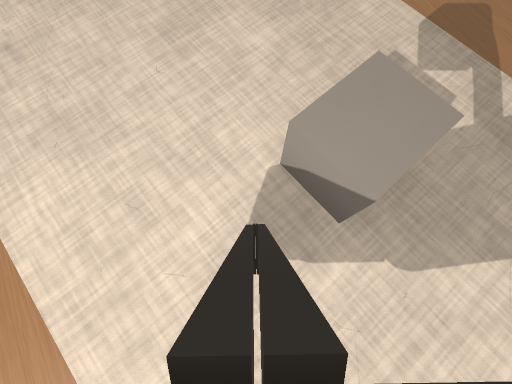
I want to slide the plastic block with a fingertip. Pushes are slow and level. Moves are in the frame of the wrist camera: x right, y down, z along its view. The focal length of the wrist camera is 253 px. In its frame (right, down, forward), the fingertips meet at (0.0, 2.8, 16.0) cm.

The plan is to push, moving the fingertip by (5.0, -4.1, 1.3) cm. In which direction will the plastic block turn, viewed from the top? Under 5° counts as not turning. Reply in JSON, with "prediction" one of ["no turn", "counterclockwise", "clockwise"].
{"prediction": "no turn"}
